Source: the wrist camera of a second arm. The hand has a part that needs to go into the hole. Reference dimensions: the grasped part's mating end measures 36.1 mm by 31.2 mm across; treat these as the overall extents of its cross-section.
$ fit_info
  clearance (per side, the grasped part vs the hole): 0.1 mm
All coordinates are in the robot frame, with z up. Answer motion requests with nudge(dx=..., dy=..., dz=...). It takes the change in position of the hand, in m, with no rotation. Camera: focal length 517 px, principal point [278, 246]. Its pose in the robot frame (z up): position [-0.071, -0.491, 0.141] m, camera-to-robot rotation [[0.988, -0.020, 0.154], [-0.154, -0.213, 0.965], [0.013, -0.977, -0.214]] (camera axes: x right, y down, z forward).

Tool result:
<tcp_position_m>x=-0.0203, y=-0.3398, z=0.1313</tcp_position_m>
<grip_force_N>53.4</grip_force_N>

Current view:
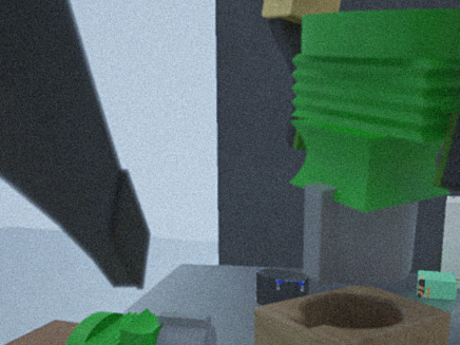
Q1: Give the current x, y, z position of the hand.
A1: x=-0.0203, y=-0.3398, z=0.1313
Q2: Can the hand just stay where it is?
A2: nudge(dx=0.0000, dy=0.0000, dz=0.0000)
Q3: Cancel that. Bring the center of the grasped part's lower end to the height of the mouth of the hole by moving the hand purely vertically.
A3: nudge(dx=0.0000, dy=0.0000, dz=-0.0111)
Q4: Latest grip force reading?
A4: 53.4 N
